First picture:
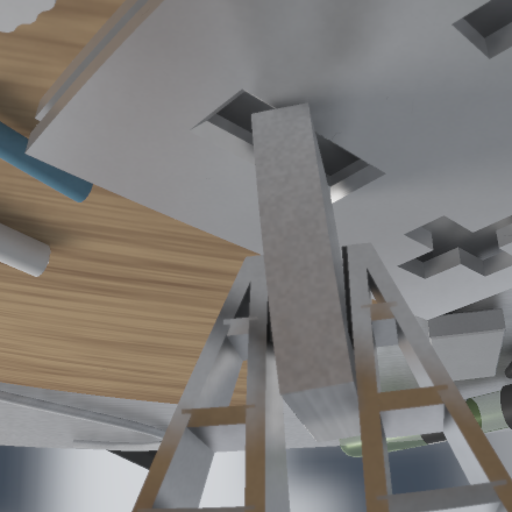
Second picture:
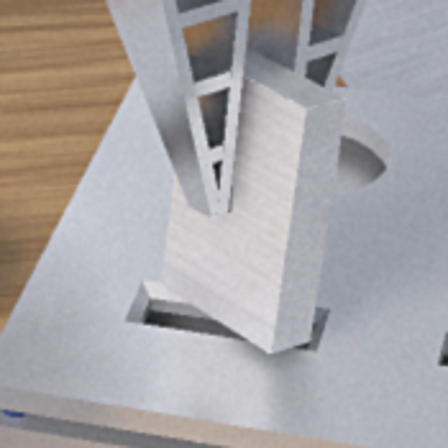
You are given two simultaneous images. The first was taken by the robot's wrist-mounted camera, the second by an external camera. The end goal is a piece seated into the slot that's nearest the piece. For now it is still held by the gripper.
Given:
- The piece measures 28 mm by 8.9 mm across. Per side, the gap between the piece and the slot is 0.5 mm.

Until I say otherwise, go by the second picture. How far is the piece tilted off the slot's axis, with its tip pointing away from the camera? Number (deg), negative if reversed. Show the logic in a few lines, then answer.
Tip at (234,313)
30 mm back along its center line: (256,152)
If it were straight, that would be at (243,158)
The difference has a component of 7.8 px away from the camera
At about 2.91 px/mm, that's 7.8 / 2.91 = 2.7 mm
Its rear end leans asin(2.7 / 30) = 5° that way, so its tip points towards the camera
=> -5

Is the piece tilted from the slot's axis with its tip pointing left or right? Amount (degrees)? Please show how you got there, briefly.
Tip at (234,313)
30 mm back along its center line: (256,152)
If it were straight, that would be at (243,158)
The difference has a component of 12.9 px right
At about 6.11 px/mm, that's 12.9 / 6.11 = 2.1 mm
Its rear end leans asin(2.1 / 30) = 4° that way, so its tip points left
=> Left, 4°

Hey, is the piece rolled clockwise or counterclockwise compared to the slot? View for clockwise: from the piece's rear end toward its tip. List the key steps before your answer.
Across its tip, its midline runs from (180,279) to (290,348)
Matched to the slot, that would run from (154,297) to (315,329)
So it's rolled about 37° clockwise
=> Clockwise
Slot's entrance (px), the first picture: (291,152)
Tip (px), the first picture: (295,161)
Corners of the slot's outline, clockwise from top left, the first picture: (205,130), (244,100), (370,173), (330,195)
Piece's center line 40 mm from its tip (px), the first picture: (328,388)
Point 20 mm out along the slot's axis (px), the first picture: (291,259)
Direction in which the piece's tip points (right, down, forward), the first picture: [-0.18, -0.83, 0.53]
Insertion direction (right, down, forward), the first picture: [-0.07, -0.85, 0.52]
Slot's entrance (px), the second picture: (227,315)
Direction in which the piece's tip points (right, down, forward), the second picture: [-0.07, 0.91, 0.41]
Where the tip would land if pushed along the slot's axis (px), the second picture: (234,317)
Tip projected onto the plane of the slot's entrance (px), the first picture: (295,156)

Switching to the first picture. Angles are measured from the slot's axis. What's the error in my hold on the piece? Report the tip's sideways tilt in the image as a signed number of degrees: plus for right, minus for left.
-6°
